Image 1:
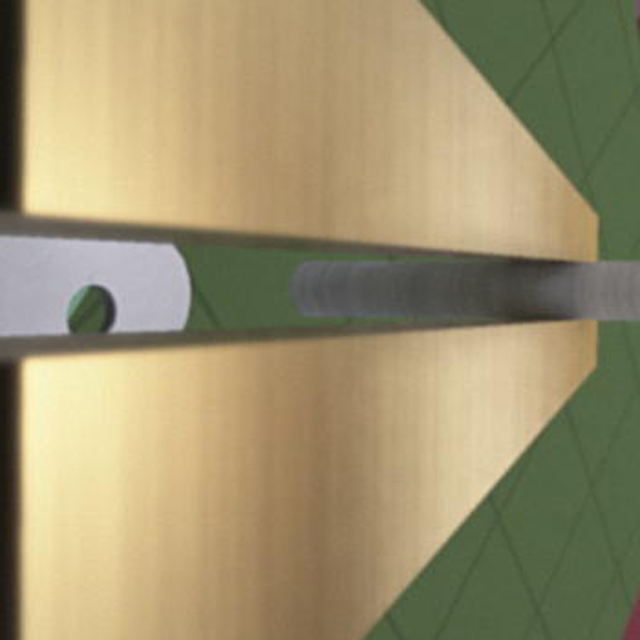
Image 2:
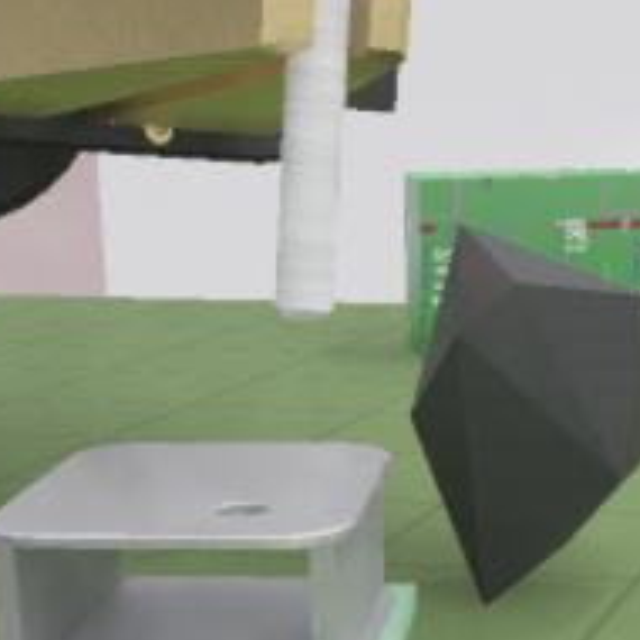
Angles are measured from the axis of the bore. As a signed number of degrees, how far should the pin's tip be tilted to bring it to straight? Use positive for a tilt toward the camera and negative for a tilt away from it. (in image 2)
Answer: -2°

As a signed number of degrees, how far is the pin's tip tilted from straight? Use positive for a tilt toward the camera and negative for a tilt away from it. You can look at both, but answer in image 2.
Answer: +2°

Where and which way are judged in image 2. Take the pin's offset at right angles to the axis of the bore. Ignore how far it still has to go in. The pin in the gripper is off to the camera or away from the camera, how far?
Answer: To the camera, 4 mm.

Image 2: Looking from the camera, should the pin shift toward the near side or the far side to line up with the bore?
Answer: Far side

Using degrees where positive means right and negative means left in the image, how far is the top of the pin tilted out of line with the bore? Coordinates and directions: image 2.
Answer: 5°

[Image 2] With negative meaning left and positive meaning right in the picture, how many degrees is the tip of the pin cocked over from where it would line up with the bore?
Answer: -5°

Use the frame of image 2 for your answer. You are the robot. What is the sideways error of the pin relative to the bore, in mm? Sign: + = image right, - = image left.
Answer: +8 mm

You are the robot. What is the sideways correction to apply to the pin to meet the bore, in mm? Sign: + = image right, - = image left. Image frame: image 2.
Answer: -8 mm

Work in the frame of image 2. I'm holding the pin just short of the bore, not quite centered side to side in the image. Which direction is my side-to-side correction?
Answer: Leftward.
